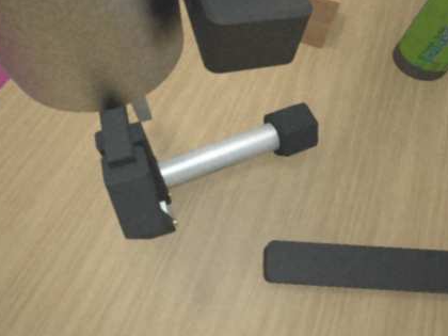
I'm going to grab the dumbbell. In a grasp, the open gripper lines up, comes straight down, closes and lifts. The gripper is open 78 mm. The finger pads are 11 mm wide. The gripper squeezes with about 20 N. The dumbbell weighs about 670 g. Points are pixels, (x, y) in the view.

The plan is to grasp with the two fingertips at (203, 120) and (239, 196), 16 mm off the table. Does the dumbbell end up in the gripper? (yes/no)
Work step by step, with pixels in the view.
Way in: clear.
The fingers overlap it by 15 mm from their tips.
Width at the pads: 23 mm
Once gripped, the pads press on it head-on.
Weight: about 670 g
Center of mass: (219, 155), 1 mm horizontally from the middle of where it's gripped
The pads can hold that.
Answer: yes
